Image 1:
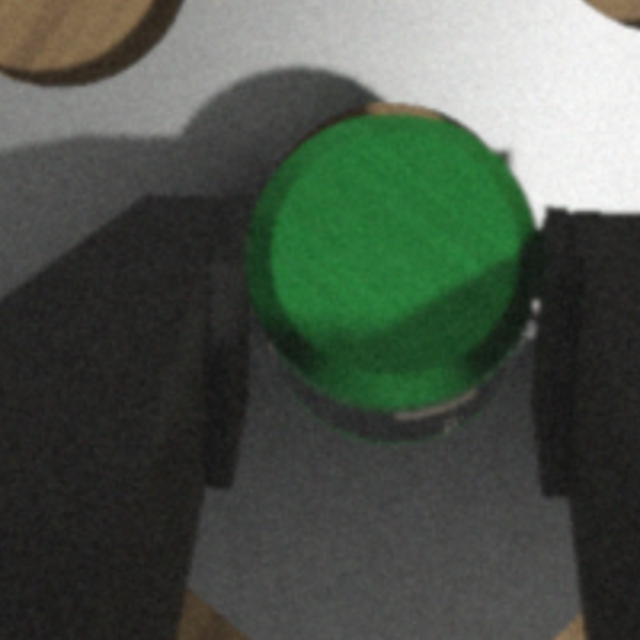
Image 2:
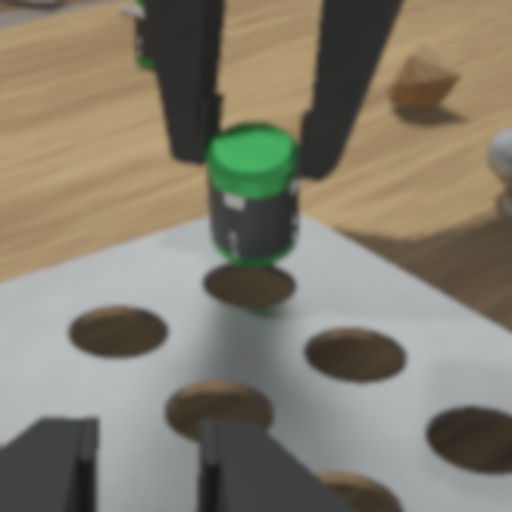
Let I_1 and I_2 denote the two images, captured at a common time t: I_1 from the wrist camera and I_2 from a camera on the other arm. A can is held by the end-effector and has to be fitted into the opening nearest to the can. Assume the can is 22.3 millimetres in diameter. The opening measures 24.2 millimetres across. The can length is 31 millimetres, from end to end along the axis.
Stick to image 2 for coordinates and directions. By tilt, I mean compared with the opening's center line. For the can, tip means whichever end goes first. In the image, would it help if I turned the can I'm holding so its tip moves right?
No
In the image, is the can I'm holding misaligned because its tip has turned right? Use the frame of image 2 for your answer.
Yes
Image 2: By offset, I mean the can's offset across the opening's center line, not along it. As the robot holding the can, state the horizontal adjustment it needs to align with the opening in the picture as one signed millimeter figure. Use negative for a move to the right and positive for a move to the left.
+0.8 mm
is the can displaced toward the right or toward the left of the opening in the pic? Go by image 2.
toward the right
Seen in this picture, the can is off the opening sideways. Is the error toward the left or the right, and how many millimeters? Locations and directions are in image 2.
Toward the right, 0.8 mm
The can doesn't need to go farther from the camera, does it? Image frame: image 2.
No, it doesn't.
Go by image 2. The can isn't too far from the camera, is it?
Yes, it is.
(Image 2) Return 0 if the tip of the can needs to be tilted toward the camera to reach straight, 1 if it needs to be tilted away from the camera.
0
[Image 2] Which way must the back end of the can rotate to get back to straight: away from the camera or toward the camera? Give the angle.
Away from the camera, 16.8°
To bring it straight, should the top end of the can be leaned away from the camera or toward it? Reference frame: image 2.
Lean it 16.8 degrees away from the camera.
